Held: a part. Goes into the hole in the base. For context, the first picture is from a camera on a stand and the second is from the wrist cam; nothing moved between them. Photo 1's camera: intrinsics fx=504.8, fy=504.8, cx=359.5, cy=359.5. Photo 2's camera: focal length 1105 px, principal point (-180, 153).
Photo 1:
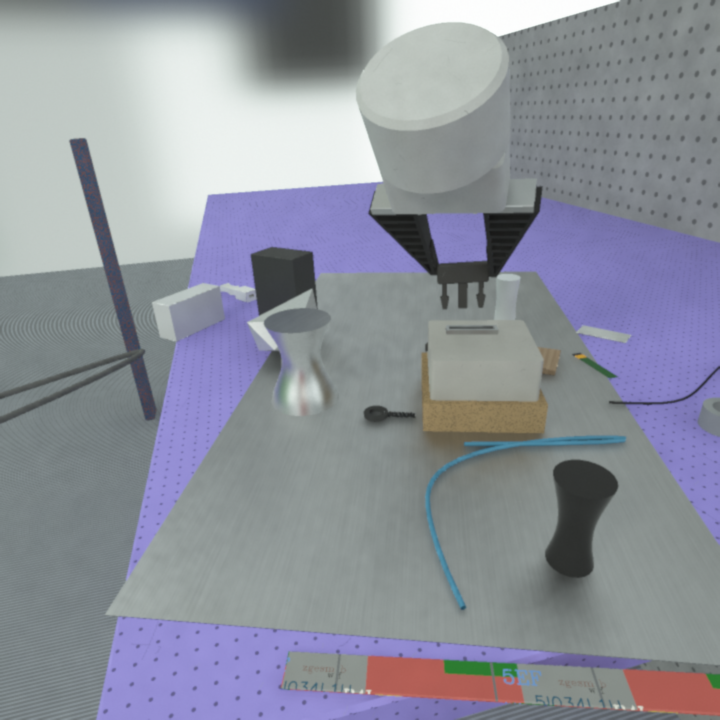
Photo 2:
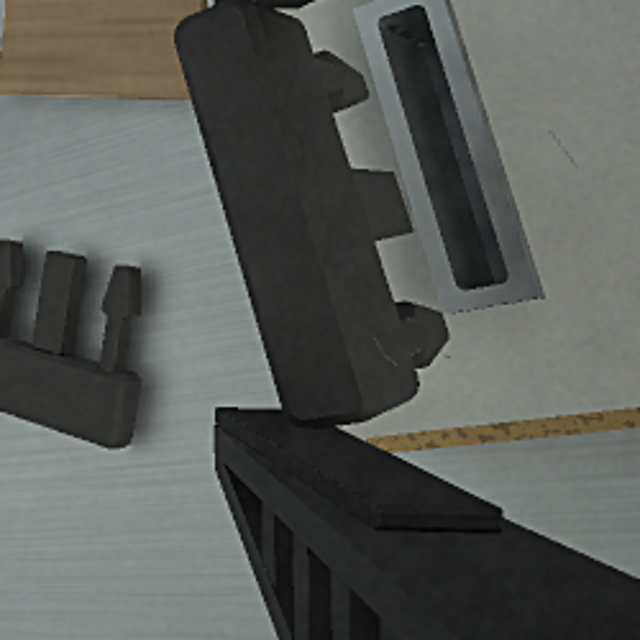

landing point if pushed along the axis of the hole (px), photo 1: (461, 325)
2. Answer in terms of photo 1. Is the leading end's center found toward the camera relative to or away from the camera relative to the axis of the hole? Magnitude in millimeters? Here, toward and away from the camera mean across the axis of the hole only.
away, 3.6 mm
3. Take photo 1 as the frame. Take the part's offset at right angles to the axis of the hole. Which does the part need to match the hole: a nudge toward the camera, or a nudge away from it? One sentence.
It needs a nudge toward the camera.
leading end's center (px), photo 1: (462, 307)
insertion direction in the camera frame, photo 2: [0.67, 0.08, 0.74]
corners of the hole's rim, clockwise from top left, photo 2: (375, 18), (423, 2), (510, 282), (458, 291)
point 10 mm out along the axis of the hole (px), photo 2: (417, 137)
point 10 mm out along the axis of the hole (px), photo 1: (472, 315)
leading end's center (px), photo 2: (381, 208)
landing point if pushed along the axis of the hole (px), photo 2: (418, 212)
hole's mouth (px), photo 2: (440, 144)
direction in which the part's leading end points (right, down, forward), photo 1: [0.08, 0.89, 0.44]
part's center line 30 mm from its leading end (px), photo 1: (462, 269)
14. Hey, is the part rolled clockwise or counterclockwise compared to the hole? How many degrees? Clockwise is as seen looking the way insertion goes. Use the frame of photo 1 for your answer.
counterclockwise, 1 degree
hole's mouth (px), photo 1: (471, 327)
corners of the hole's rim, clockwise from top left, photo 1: (448, 326), (494, 326), (495, 329), (449, 329)
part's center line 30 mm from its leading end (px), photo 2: (286, 207)
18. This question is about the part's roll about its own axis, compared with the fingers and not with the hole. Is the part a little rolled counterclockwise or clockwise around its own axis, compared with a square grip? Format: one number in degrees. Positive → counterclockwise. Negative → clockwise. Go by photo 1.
16
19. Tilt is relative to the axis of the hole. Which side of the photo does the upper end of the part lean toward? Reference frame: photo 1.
The left.
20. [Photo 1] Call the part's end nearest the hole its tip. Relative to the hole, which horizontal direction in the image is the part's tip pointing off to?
Right
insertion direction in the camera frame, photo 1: [0.04, 0.90, 0.44]
